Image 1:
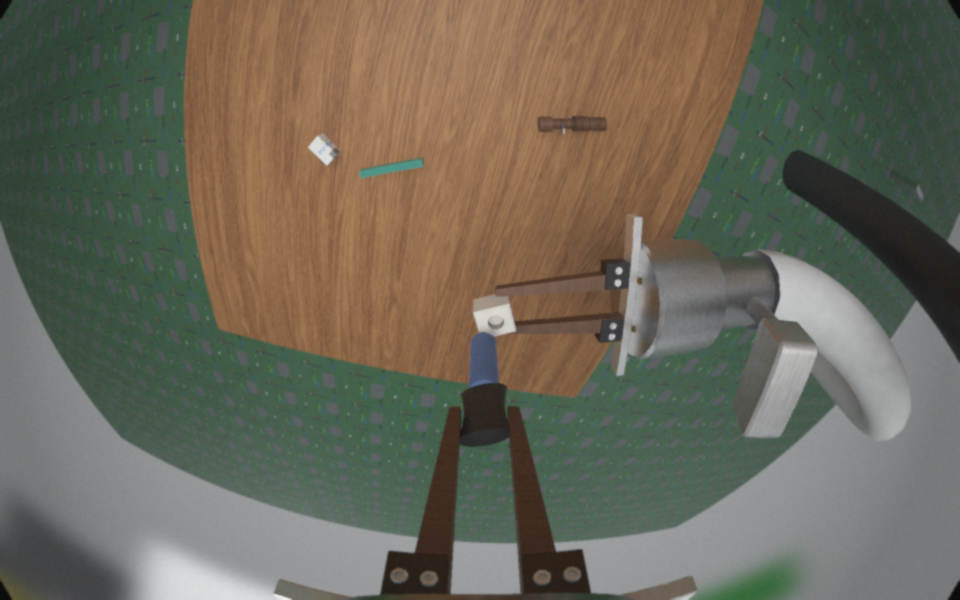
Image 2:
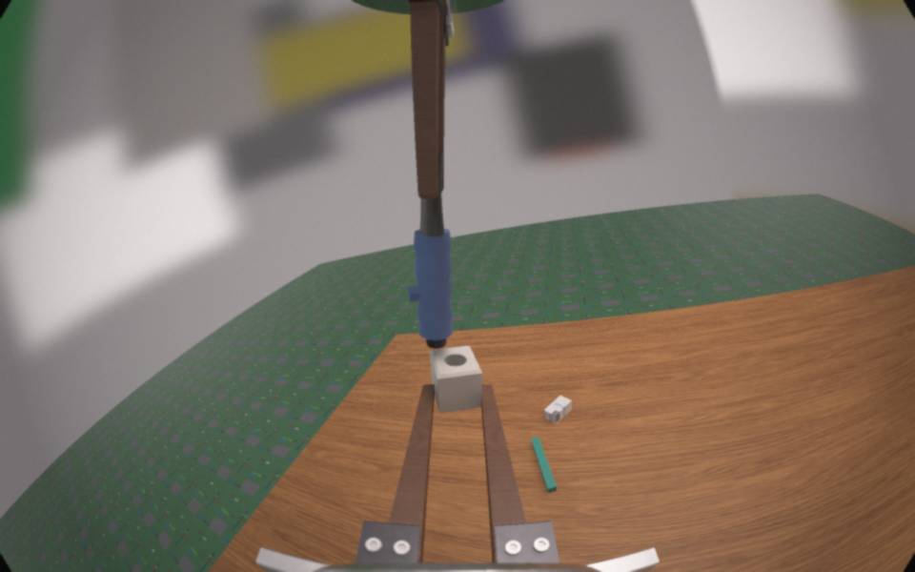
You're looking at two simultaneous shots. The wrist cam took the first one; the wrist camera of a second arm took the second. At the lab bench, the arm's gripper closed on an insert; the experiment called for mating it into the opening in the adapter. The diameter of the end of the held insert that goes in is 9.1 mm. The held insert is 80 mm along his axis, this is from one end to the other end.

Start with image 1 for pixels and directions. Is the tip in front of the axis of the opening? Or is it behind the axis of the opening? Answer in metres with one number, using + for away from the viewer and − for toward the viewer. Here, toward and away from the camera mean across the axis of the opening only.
0.008
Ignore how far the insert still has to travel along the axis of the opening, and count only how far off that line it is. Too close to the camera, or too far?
Too far.
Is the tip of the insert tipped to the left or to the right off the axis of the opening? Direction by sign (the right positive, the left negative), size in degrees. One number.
0.0
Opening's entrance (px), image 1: (495, 322)
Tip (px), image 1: (483, 338)
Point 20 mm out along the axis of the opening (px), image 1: (497, 339)
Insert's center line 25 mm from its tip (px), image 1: (483, 362)
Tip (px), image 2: (436, 343)
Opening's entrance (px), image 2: (455, 360)
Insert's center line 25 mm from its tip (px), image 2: (434, 291)
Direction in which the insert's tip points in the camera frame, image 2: [0.01, 0.93, 0.36]
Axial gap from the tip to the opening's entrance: 0.004 m
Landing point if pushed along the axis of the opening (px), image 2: (436, 350)
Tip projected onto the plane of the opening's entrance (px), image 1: (483, 335)
